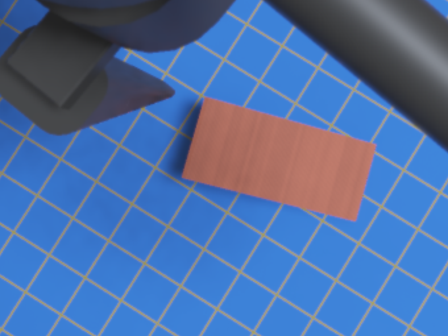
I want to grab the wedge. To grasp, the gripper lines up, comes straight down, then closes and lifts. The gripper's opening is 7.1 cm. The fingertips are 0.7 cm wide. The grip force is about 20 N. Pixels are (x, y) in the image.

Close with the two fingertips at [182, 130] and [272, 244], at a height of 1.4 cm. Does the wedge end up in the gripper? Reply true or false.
false
